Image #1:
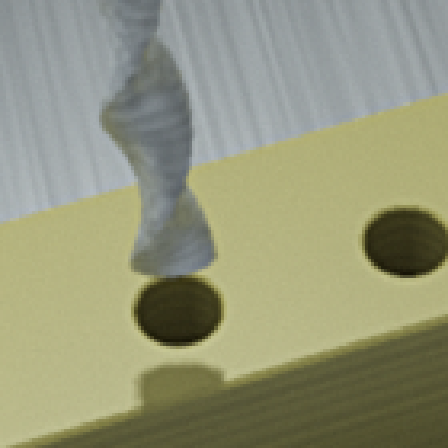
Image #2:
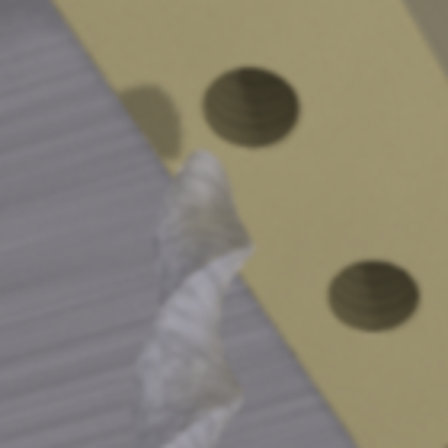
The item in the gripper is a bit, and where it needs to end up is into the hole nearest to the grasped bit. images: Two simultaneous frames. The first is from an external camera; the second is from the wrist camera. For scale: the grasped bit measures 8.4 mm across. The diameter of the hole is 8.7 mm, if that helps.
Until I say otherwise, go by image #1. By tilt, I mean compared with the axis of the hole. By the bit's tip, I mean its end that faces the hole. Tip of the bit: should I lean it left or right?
Left.

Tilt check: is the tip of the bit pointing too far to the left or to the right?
right

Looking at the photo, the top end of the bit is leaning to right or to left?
left

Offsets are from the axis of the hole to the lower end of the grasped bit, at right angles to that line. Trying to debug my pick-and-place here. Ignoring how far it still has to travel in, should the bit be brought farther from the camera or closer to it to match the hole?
Farther
